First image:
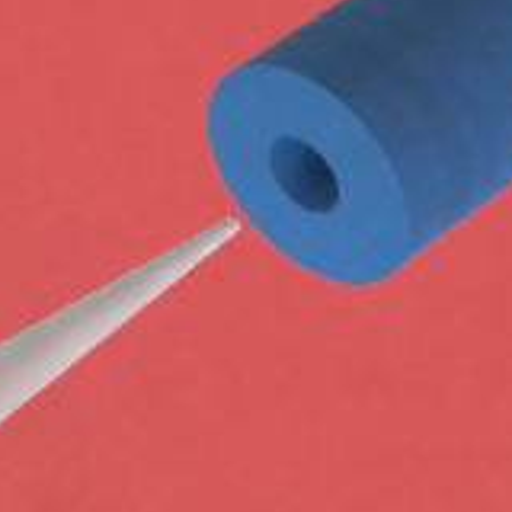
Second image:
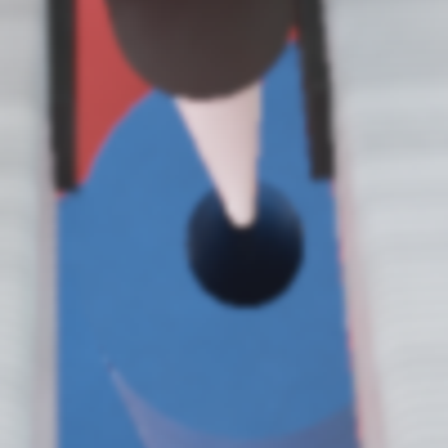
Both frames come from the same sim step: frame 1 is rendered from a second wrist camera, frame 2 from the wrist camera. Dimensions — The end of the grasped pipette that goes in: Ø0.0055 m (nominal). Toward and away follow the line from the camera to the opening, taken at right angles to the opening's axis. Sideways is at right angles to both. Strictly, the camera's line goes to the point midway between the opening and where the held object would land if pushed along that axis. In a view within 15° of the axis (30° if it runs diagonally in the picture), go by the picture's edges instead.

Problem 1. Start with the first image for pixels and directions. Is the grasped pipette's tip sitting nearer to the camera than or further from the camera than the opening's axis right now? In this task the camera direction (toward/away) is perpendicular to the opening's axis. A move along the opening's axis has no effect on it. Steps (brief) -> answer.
The first image: tip at (234, 223), opening at (302, 174)
The second image: tip at (242, 212), opening at (244, 242)
Let g be the gap along the axis, d the offset away from the first image's camera, and s the offset downward in the first image
s ≈ 0.1 mm
In the first image it looks 6.3 mm out along the axis: 0.8 g + 0.6 d = 6.3
In the second image it looks 1.4 mm out along the axis: 0.25 g + 0.85 d - 0.47 s = 1.4
Solving: g = 8.5 mm, d = -0.8 mm
Answer: nearer

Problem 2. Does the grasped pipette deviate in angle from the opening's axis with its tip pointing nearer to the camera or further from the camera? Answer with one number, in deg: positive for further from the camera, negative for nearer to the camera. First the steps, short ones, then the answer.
If it were straight, the grasped pipette would be seen about 56° from end-on
It's seen about 54° from end-on
Its back end leans 56 - 54 = 2° nearer to the camera, so its tip points further from the camera
Answer: 2

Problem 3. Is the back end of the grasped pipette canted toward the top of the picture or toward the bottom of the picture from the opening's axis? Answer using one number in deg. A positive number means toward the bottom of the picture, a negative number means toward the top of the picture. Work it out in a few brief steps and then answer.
Tip at (234, 223)
20 mm back along its center line: (42, 351)
If it were straight, that would be at (42, 356)
The difference has a component of 4.1 px toward the top of the picture
At about 14.86 px/mm, that's 4.1 / 14.86 = 0.3 mm
Its back end leans asin(0.3 / 20) = 1° that way, so its tip points toward the bottom of the picture
Answer: -1
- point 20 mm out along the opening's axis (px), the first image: (121, 300)
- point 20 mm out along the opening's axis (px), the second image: (214, 136)
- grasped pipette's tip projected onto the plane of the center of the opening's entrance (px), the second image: (254, 254)
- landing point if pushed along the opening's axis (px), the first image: (308, 172)

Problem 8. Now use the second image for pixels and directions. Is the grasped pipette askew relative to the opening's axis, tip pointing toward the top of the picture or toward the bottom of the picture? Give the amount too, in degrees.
0°

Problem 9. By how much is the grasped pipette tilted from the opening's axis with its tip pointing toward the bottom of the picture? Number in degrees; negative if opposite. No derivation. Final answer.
0
